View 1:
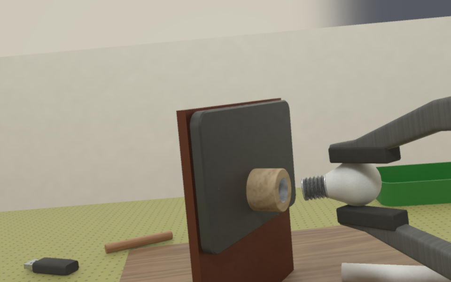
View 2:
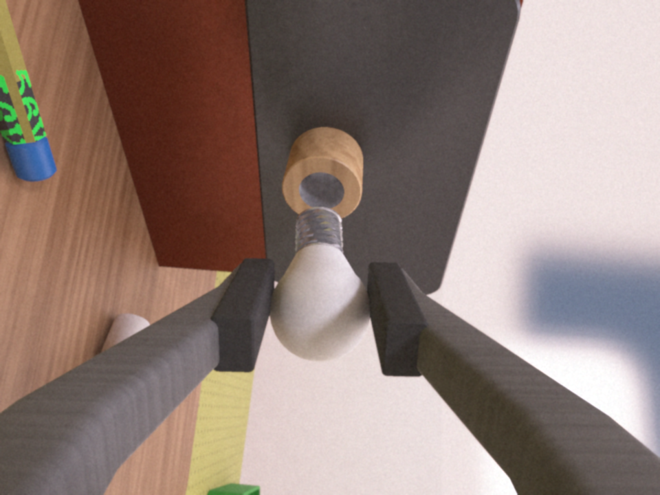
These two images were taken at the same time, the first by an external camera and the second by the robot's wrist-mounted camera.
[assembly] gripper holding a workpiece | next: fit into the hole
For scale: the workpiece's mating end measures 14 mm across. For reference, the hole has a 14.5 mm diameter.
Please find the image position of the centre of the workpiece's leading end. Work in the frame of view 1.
(303, 189)
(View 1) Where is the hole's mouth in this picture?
(283, 190)
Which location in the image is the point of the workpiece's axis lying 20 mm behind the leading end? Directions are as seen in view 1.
(338, 184)
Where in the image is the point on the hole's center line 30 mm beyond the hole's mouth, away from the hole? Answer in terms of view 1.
(333, 191)
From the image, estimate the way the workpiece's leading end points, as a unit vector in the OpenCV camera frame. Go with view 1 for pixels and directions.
[-0.94, 0.16, 0.30]
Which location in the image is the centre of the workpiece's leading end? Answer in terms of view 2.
(318, 220)
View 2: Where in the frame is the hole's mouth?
(321, 191)
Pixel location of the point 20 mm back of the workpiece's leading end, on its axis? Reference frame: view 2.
(319, 276)
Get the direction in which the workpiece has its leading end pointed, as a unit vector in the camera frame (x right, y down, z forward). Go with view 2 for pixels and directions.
[-0.03, -0.82, 0.57]
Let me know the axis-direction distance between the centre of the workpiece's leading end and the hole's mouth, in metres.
0.0118
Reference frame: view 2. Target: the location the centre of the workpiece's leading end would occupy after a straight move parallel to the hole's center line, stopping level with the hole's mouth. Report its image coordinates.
(322, 196)
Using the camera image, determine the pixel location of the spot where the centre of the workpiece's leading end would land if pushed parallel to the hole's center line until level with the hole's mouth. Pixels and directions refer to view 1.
(284, 189)
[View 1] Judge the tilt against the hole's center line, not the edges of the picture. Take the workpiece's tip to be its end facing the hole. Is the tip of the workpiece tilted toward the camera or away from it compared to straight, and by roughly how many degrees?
Toward the camera, 11°
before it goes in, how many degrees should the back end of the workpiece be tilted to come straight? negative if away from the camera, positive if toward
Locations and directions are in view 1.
+11°
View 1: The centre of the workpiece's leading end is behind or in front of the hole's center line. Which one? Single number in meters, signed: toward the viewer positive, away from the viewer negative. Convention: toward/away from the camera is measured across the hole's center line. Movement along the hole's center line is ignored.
-0.0020
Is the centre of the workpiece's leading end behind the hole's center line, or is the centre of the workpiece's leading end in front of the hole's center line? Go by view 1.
behind
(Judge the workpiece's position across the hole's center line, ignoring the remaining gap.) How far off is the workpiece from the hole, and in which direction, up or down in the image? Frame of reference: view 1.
0.7 mm up
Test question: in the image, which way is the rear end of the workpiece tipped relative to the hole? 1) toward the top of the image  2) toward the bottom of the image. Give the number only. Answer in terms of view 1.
1
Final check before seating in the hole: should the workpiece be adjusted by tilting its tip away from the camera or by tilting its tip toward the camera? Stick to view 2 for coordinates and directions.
It should be adjusted by tilting its tip 12° away from the camera.
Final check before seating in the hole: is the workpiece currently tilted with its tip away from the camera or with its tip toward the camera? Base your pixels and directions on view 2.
It is tilted with its tip 12° toward the camera.
